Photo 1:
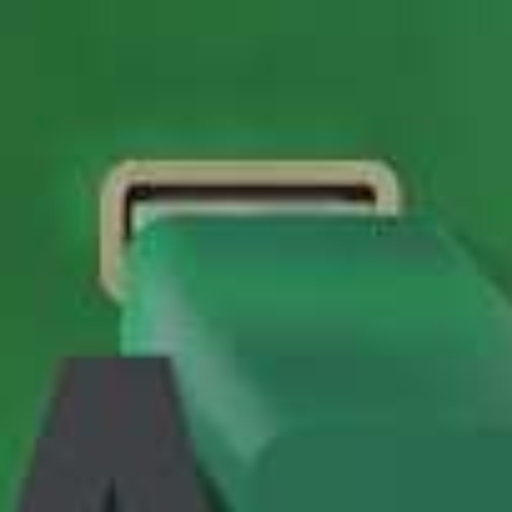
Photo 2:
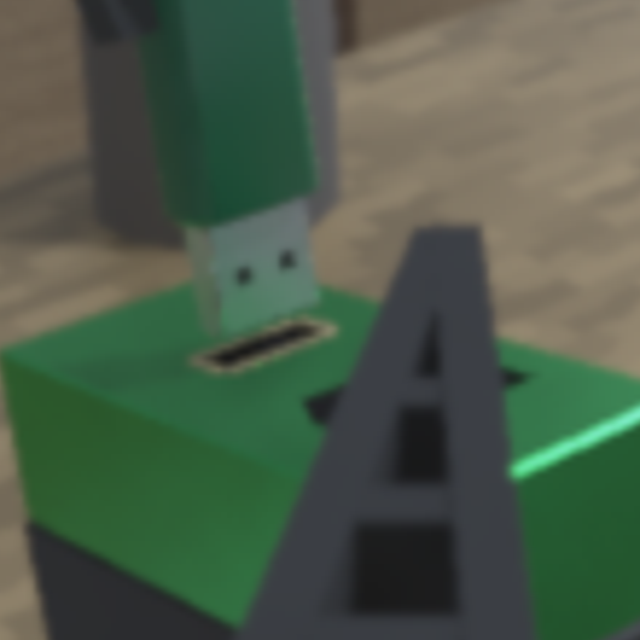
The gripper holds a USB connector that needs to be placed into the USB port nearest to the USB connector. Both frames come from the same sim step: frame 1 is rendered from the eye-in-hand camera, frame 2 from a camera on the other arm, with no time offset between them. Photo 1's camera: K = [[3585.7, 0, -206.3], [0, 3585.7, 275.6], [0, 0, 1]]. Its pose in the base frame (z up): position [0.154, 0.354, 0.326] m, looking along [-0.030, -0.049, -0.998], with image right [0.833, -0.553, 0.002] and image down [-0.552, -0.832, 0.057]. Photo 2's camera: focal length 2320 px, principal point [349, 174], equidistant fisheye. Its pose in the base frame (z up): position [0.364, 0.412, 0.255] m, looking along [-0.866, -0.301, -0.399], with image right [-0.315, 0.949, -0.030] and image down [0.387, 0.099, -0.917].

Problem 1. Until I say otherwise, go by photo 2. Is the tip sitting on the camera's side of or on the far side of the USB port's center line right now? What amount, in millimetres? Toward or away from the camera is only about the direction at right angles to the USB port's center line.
0 mm
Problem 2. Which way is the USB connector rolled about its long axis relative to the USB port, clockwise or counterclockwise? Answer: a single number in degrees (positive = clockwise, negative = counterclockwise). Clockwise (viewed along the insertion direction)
0
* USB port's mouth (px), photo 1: [249, 233]
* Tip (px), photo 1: [252, 245]
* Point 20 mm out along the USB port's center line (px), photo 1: [305, 327]
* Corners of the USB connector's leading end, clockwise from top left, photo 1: [133, 201], [374, 201], [371, 289], [131, 290]
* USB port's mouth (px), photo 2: [263, 345]
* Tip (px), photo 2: [261, 317]
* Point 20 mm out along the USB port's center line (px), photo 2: [234, 157]
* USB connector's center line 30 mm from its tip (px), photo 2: [216, 30]
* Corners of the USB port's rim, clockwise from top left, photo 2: [198, 359], [298, 321], [328, 331], [227, 370]
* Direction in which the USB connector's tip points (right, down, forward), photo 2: [0.14, 0.95, 0.27]
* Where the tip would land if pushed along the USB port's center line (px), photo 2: [265, 344]
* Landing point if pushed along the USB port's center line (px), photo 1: [245, 232]
